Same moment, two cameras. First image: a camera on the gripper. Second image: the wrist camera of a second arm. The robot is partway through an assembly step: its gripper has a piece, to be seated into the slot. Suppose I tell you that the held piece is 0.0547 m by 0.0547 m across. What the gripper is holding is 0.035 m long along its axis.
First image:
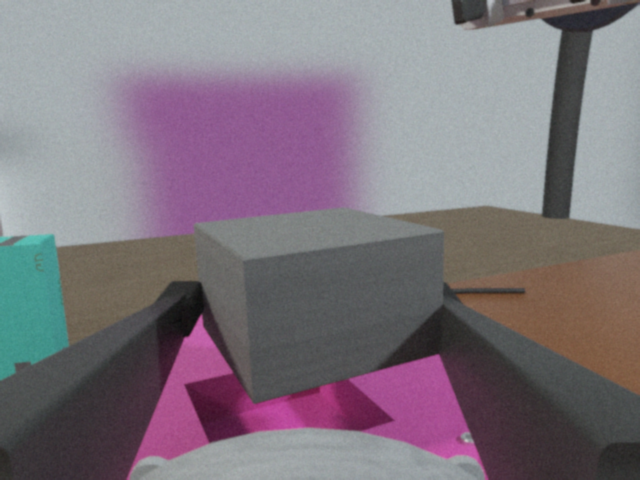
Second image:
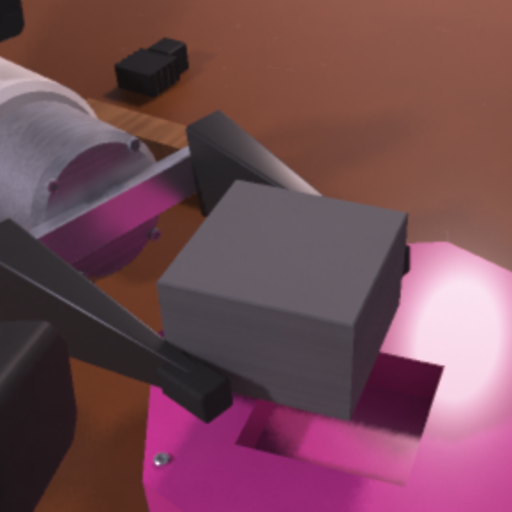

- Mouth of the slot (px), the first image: (281, 400)
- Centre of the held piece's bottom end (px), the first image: (312, 340)
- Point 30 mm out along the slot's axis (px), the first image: (278, 317)
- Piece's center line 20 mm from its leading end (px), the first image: (309, 277)
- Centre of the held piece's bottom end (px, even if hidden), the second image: (290, 340)
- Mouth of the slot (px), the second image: (344, 403)
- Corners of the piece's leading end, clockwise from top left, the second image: (242, 272), (397, 306), (347, 421), (173, 377)
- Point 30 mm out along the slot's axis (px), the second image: (346, 335)
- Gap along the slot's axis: 27.4 mm
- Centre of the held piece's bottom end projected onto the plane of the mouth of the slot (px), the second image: (292, 402)
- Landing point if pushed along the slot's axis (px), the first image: (313, 421)
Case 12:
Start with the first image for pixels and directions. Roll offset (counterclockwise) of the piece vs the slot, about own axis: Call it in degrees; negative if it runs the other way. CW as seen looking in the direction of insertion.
0
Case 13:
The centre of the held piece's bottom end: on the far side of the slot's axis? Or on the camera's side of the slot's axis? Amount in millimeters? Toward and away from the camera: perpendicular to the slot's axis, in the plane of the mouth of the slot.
13.4 mm to the camera's side
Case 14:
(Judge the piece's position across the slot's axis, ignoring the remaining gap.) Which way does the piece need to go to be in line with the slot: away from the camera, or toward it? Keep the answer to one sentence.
It needs to go away from the camera.
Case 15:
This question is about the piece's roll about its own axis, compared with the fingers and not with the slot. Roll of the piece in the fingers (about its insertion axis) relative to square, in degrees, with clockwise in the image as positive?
-24°
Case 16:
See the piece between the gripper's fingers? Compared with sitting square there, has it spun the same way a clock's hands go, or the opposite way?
It has spun the opposite way to a clock's hands, by 24°.
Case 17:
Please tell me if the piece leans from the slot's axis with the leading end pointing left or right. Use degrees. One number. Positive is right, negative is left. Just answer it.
1
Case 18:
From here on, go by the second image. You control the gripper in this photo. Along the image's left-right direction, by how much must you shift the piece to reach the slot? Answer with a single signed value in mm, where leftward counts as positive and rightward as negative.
-17.0 mm
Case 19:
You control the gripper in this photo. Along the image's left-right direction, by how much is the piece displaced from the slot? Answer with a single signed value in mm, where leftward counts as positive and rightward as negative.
+17.0 mm
